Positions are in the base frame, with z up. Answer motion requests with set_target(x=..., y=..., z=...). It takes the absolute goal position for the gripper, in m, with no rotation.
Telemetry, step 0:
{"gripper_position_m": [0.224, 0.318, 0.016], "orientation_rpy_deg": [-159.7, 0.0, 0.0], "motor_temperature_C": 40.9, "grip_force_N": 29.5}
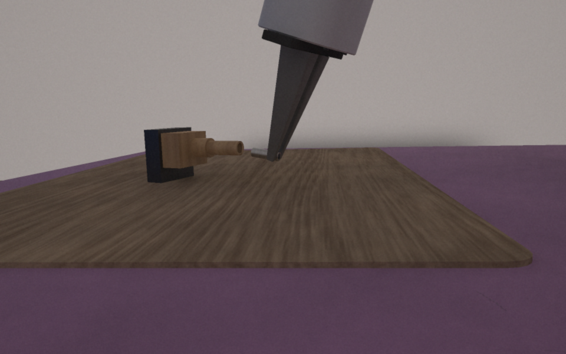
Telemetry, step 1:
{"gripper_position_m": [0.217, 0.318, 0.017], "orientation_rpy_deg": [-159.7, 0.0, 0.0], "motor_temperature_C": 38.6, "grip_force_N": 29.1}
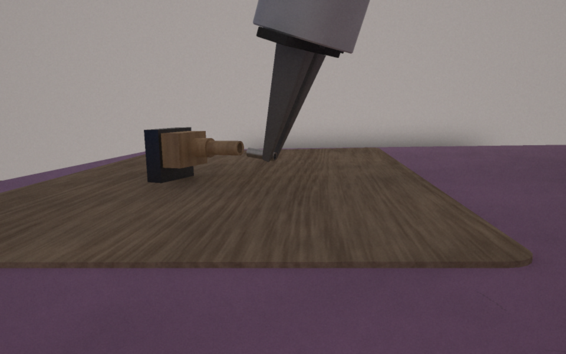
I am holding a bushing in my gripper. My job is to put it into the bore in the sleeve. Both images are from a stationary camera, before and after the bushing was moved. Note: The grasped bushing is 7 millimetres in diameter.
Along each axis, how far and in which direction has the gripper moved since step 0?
[-0.007, 0.000, 0.001]

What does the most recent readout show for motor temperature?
38.6 C

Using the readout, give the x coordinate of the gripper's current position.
0.217
